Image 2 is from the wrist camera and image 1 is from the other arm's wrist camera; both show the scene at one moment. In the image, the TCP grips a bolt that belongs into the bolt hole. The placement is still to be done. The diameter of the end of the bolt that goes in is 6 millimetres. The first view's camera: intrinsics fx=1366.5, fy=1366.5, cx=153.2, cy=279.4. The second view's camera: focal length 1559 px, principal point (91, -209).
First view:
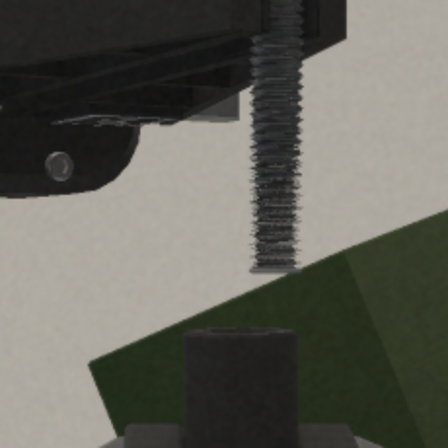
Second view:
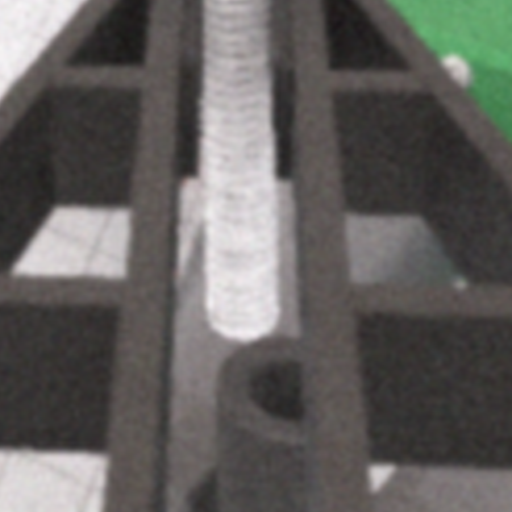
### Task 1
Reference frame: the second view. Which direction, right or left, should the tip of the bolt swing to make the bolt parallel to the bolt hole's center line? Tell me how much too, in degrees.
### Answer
Left, 1 degree

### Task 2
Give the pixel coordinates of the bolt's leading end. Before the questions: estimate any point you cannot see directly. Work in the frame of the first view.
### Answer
(275, 273)

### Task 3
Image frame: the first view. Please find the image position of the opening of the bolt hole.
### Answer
(240, 330)

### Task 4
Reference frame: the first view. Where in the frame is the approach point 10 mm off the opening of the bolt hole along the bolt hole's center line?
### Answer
(239, 238)

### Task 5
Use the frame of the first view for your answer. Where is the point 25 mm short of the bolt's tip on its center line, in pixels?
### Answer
(276, 42)

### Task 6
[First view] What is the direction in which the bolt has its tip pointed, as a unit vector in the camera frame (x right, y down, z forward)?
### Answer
[-0.01, 1.00, 0.01]

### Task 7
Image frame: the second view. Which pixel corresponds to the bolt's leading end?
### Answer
(242, 316)

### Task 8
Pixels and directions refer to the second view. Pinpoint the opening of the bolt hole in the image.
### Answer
(288, 383)

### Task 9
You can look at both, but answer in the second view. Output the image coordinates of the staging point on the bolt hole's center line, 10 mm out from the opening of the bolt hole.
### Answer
(289, 290)

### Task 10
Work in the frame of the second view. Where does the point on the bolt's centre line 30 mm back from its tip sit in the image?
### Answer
(236, 11)

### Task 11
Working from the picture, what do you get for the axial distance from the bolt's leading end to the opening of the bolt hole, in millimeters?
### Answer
6 mm

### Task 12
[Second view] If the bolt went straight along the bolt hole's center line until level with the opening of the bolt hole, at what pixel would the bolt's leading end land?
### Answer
(242, 372)

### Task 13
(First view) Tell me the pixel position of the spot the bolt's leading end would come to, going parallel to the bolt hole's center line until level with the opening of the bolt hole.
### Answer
(275, 330)
